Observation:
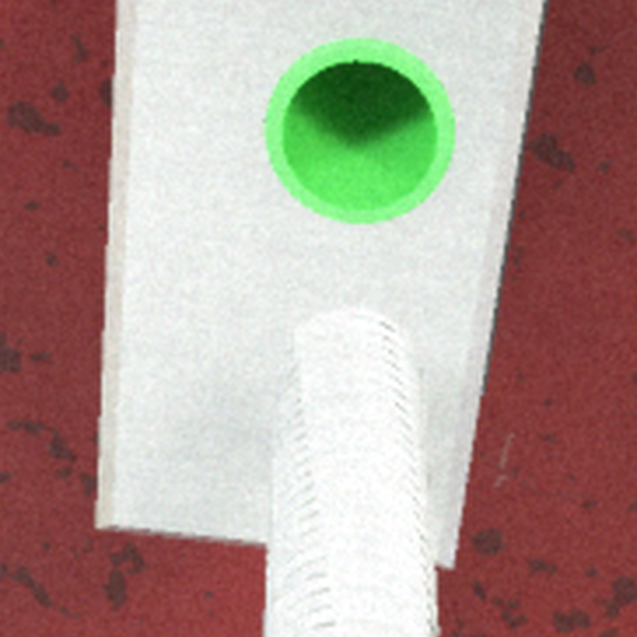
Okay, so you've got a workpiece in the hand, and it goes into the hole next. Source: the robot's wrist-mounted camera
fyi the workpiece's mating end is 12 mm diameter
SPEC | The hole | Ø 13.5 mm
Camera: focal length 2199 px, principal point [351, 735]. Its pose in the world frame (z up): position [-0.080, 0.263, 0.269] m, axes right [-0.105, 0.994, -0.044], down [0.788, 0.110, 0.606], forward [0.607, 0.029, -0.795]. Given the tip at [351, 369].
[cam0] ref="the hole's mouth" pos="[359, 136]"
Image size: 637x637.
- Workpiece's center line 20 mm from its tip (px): [351, 496]
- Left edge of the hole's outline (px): [281, 128]
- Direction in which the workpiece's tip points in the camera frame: [0.00, -0.60, 0.80]
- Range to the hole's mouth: 19.7 cm
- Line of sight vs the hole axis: 22°
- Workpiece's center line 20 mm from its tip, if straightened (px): [339, 496]
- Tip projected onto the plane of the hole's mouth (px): [362, 252]
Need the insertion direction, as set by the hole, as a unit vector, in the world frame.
[0.00, 0.00, -1.00]
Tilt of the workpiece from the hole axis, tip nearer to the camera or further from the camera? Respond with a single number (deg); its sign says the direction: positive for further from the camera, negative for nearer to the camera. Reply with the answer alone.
0
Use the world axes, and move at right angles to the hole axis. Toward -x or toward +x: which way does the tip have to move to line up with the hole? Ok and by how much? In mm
-x, 10.7 mm
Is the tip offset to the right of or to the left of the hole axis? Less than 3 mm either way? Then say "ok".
ok
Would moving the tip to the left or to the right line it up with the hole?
Left
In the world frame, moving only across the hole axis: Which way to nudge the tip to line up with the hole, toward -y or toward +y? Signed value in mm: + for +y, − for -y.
-1.4
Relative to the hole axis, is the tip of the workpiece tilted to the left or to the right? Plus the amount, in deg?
Left, 2°
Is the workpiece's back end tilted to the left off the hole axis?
No
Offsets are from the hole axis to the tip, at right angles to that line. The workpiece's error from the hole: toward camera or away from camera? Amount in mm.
Away from camera, 10.7 mm.
